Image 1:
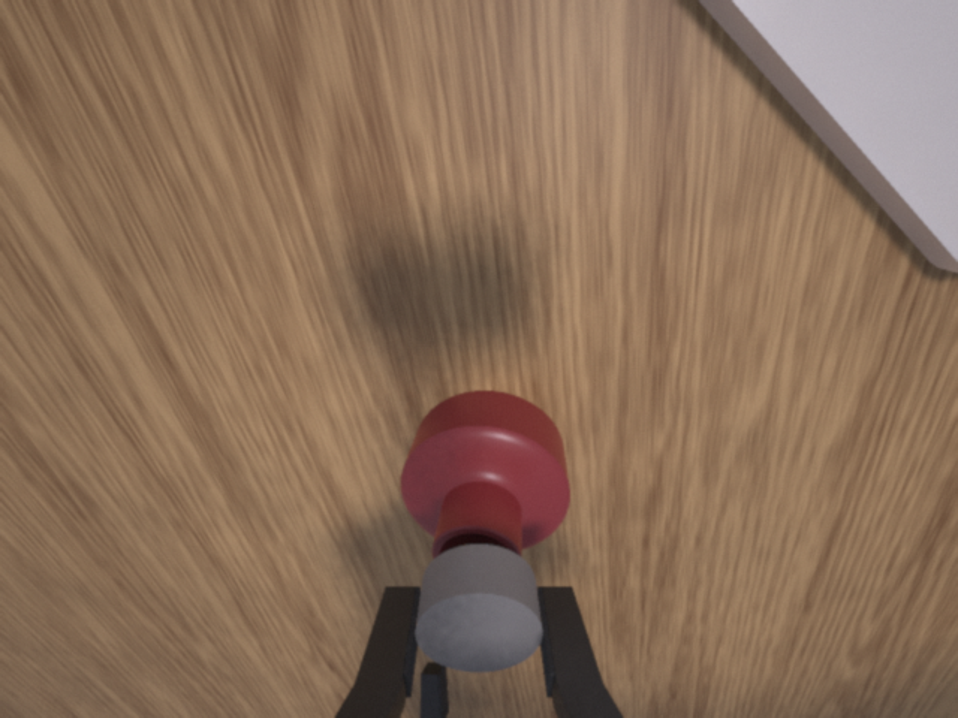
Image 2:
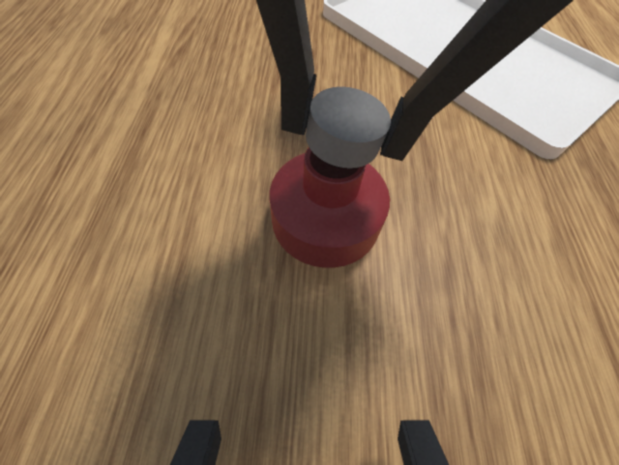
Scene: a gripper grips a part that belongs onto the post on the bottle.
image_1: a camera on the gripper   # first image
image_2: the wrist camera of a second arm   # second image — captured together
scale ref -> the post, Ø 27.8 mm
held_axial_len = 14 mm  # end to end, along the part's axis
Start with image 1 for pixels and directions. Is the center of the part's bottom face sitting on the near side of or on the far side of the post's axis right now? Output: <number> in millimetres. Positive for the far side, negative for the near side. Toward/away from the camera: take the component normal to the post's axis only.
-2.6
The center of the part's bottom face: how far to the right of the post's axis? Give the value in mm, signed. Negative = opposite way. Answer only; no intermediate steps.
1.6
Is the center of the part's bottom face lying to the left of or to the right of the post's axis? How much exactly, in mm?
Right, 1.6 mm
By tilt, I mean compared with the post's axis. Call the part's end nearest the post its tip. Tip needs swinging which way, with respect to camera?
Toward the camera.
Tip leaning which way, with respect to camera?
Away from the camera.
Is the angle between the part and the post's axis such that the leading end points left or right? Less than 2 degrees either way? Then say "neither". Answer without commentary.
Left
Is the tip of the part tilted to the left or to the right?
The tip is tilted to the left.
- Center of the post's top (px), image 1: (476, 559)
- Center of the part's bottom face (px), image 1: (478, 583)
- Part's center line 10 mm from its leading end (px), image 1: (478, 619)
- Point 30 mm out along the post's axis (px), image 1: (462, 671)
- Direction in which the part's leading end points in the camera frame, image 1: [0.00, -0.42, 0.91]
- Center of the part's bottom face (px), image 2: (342, 139)
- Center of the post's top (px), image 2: (335, 158)
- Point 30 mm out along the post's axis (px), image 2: (344, 101)
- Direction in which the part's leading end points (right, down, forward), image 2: [-0.14, 0.51, 0.85]
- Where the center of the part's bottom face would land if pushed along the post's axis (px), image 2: (340, 155)
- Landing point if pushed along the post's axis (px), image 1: (482, 554)
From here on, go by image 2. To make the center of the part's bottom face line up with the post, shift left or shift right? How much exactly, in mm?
Left, 1.9 mm
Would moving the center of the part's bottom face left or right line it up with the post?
Left
